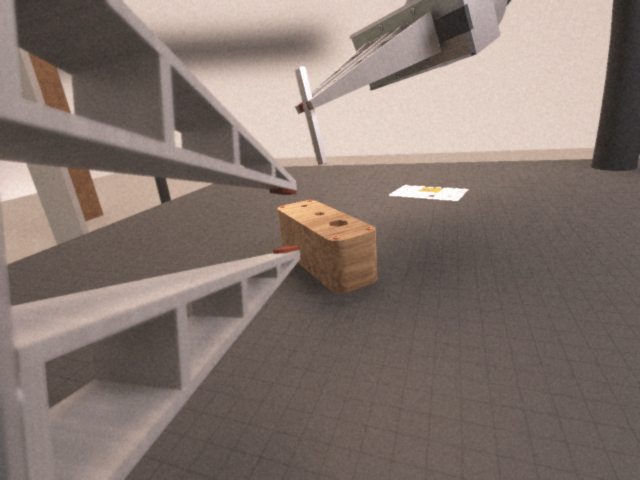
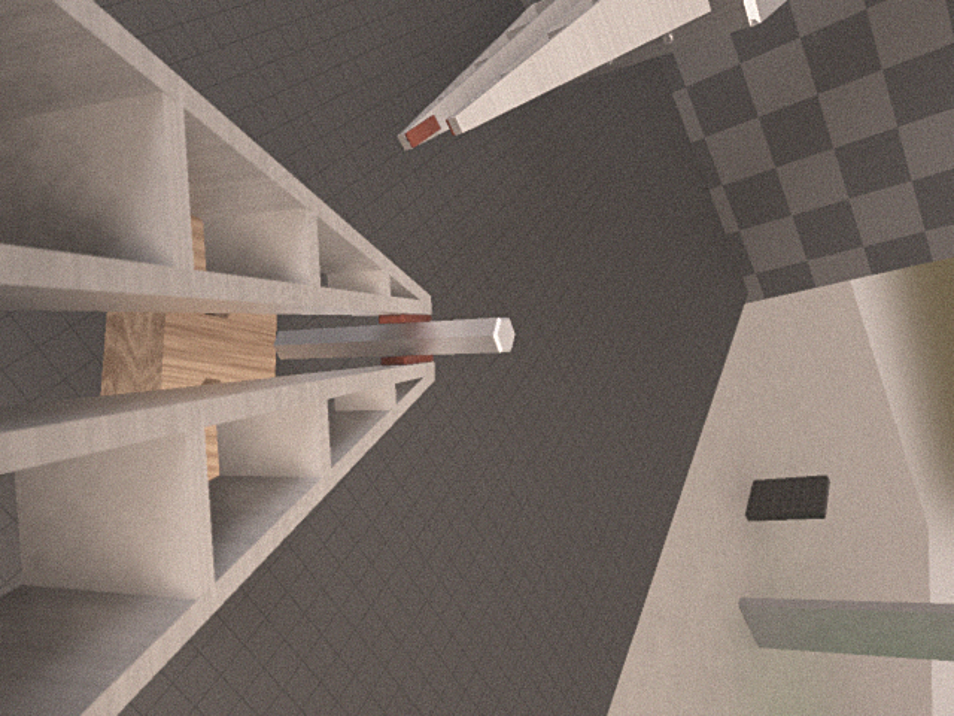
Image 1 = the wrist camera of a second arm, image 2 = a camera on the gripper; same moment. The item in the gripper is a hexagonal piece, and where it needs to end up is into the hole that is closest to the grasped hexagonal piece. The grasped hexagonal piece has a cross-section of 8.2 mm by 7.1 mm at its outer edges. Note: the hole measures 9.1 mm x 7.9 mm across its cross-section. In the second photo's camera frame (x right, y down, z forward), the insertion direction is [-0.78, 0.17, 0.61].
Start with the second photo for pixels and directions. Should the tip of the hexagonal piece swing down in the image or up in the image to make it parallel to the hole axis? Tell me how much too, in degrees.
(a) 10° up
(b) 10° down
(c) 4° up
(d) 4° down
b
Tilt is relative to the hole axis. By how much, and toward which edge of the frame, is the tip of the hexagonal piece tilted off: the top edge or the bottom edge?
10° toward the top edge
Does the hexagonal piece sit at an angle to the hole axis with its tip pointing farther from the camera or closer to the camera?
closer
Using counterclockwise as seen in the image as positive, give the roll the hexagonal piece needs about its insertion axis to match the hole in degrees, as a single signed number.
-13
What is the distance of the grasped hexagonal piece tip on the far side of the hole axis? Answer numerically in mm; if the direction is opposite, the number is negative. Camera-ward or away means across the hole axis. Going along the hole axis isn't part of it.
-0.6
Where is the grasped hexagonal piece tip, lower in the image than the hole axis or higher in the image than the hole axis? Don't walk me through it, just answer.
higher
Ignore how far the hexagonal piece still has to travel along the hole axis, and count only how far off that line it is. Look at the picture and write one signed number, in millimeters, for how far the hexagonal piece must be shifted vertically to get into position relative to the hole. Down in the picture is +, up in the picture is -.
+6.7 mm
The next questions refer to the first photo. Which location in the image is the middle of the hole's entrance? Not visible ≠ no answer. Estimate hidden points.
(319, 213)
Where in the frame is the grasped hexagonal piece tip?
(322, 164)
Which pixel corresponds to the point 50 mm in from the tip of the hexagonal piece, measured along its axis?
(305, 94)
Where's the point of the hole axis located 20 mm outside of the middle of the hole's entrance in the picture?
(317, 189)
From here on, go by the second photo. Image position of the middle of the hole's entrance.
(212, 391)
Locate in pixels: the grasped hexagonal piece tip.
(284, 345)
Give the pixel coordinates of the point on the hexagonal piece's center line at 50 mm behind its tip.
(439, 337)
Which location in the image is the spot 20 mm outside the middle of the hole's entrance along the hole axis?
(251, 380)
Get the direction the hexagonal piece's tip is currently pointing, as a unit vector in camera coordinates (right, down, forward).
[-0.83, 0.01, 0.55]
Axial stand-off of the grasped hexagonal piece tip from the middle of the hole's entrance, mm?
39.2 mm
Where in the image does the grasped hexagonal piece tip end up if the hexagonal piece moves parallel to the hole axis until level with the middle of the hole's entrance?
(203, 370)
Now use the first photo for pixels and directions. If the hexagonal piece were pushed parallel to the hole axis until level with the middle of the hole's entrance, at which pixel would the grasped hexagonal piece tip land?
(326, 214)
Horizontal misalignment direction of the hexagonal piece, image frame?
right
